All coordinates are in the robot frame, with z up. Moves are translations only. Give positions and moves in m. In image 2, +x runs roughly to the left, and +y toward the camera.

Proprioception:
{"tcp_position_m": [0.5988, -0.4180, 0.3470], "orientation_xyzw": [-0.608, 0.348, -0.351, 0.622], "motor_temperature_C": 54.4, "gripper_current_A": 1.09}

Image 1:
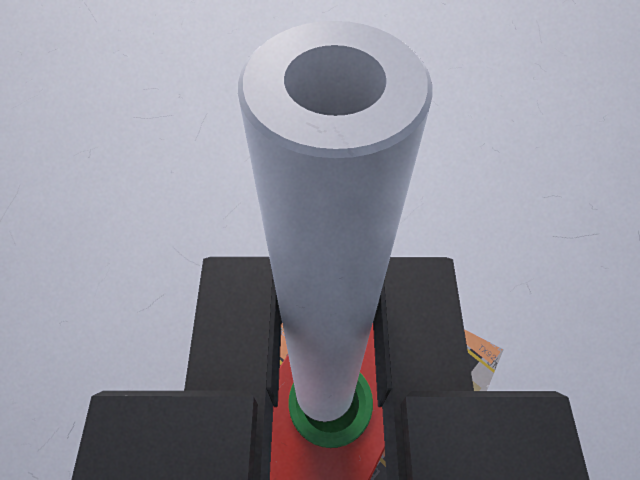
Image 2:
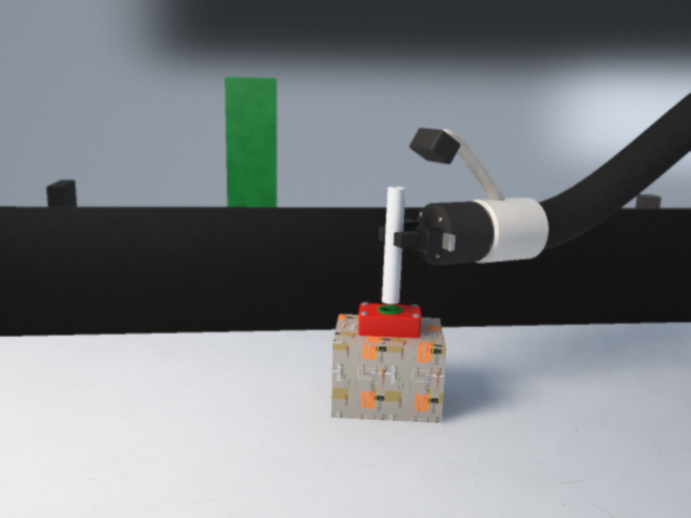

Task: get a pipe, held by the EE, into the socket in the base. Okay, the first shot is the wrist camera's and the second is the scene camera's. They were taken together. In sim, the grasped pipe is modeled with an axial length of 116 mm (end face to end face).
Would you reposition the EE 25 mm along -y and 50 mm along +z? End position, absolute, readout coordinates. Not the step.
[0.5988, -0.4430, 0.3970]
